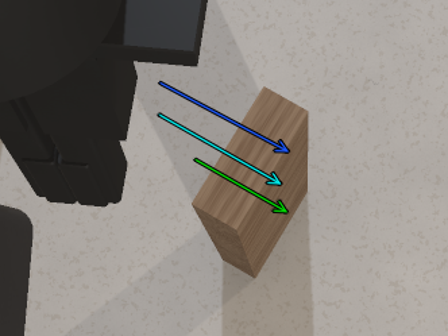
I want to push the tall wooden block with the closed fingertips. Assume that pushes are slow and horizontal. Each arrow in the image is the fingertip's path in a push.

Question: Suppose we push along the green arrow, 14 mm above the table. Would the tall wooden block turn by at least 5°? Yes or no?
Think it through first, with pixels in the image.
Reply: The push goes from [195, 159] to [285, 211].
In the image, it goes mostly right.
The center of mass is at [259, 196]. Projected to the push's height, it's at [263, 218].
The push's line passes above the center of mass.
Pushing right, above the center of mass, turns it clockwise.
Answer: Yes
